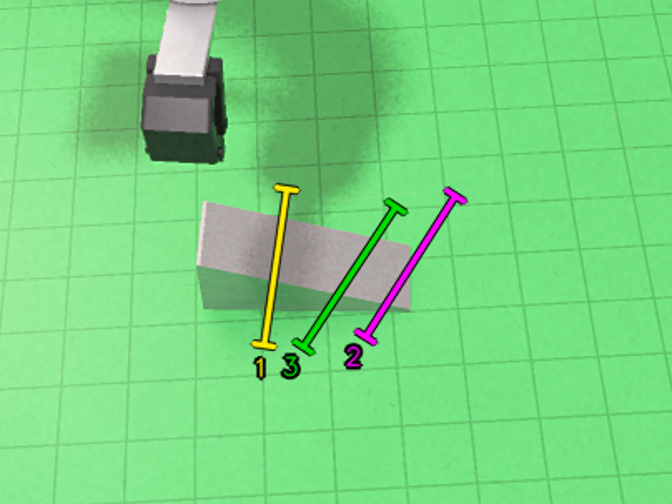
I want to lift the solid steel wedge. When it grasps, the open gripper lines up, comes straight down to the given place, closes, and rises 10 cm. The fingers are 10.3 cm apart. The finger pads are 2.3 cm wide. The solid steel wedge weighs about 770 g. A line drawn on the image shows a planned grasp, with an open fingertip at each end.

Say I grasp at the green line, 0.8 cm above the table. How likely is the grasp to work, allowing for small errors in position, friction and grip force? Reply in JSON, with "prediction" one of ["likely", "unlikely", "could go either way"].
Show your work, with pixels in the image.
Open fingertips: [303, 347] and [395, 206]
Way in: clear.
The fingers overlap it by 1.3 cm from their tips.
They meet a corner or a slope.
That's too steep for friction to hold.
Answer: {"prediction": "unlikely"}
